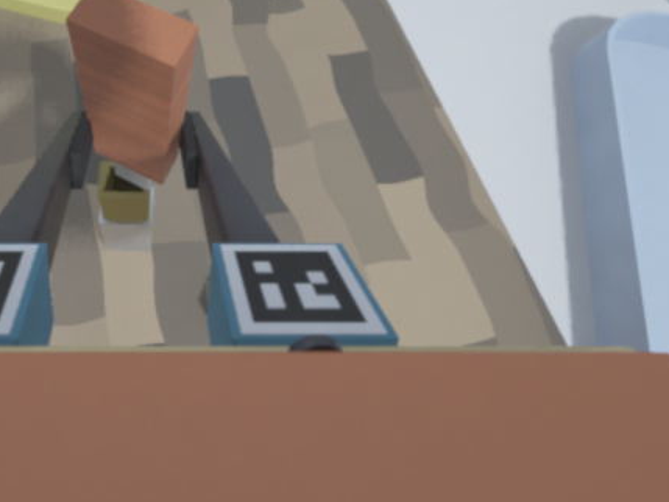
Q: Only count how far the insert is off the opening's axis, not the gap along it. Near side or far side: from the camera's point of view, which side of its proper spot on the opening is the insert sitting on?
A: Near side

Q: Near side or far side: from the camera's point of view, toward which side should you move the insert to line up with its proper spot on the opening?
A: Far side

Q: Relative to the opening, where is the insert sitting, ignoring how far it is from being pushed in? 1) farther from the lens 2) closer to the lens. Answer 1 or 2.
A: 2

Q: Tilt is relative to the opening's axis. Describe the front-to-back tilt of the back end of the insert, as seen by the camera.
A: Leaning toward the camera

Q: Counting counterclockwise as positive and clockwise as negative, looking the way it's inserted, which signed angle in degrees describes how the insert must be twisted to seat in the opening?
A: 26°

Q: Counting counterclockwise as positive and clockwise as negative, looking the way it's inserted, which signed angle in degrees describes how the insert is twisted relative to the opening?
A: -26°

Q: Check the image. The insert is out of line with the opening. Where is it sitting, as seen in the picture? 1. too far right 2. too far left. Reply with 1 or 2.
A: 1

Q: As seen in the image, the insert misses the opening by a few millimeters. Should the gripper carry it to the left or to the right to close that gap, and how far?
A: To the left, 3.8 mm

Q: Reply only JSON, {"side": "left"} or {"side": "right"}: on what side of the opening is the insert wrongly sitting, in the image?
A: {"side": "right"}
